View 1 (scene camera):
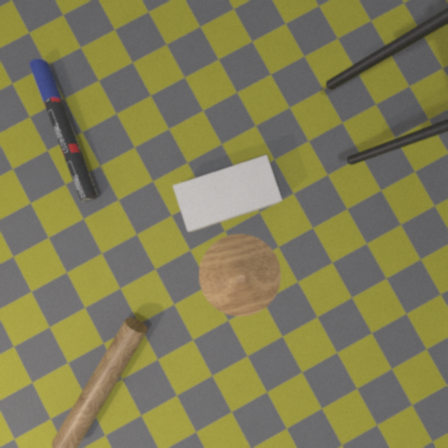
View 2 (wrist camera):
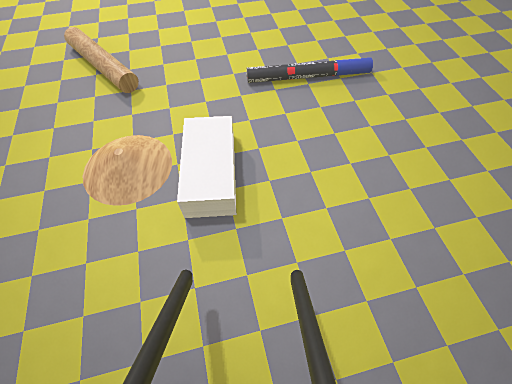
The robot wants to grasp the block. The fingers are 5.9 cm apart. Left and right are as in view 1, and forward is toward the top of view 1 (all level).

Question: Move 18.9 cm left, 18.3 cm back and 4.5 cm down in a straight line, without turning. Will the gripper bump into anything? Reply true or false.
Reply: true
